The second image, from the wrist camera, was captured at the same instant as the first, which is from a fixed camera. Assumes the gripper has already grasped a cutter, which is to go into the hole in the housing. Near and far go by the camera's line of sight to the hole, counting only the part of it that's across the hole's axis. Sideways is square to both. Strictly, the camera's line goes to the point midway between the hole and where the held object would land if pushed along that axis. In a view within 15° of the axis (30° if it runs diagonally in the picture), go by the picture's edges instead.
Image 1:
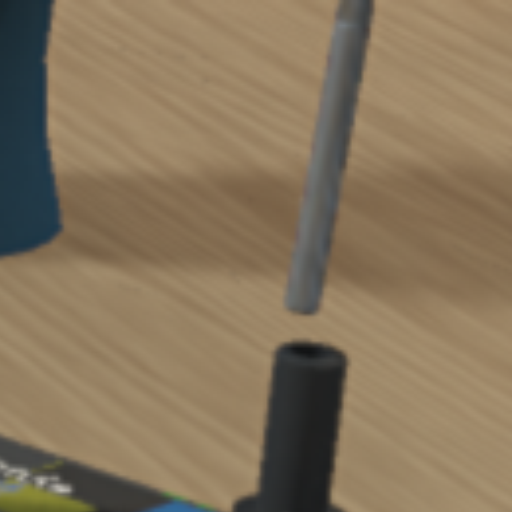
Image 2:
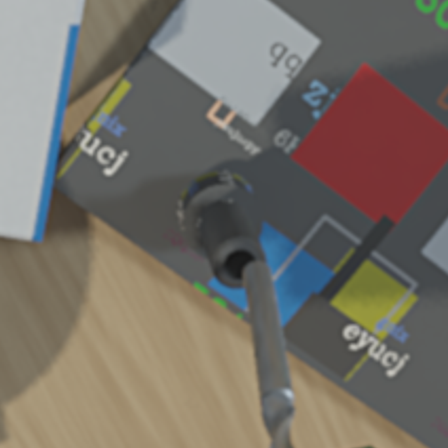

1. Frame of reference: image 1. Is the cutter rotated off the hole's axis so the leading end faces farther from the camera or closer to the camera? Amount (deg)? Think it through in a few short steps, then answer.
If it were straight, the cutter would be seen about 73° from end-on
It's seen about 82° from end-on
Its rear end leans 82 - 73 = 9° farther from the camera, so its leading end points closer to the camera
So: closer, 9°
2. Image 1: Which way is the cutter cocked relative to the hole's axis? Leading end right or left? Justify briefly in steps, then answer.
Leading end at [300, 311]
20 mm back along its center line: [341, 84]
If it were straight, that would be at [328, 88]
The difference has a component of 12.7 px right
At about 11.59 px/mm, that's 12.7 / 11.59 = 1.1 mm
Its rear end leans asin(1.1 / 20) = 3° that way, so its leading end points left
So: left
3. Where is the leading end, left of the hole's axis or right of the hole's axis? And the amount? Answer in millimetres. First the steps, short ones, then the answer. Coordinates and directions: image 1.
Leading end at [300, 311], hole at [311, 351]
Gap along the axis ≈ 3.6 mm
Pushed straight in, it lands at [295, 351]
Its miss has a component of 16.1 px left
Scale that way ≈ 11.37 px/mm
Offset = 16.1 / 11.37 = 1.4 mm
So: left, 1.4 mm
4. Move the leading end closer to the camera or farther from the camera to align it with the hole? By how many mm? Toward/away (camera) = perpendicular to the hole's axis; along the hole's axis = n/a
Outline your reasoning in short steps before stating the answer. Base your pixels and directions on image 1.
Image 1: leading end at [300, 311], hole at [311, 351]
Image 2: leading end at [257, 272], hole at [239, 264]
Let g be the gap along the axis, d the offset away from image 1's camera, and s the offset to the right in image 1
s ≈ -1.4 mm
In image 1 it looks 3.3 mm out along the axis: 0.96 g + 0.29 d = 3.3
In image 2 it looks 1.5 mm out along the axis: 0.38 g + 0.82 d - 0.42 s = 1.5
Solving: g = 3.6 mm, d = -0.6 mm
So: farther, 0.6 mm
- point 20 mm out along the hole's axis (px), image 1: [339, 129]
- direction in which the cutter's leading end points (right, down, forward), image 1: [-0.17, 0.94, 0.28]
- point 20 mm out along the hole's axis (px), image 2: [267, 335]
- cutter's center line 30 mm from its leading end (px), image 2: [282, 434]
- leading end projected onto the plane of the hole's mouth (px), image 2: [252, 261]
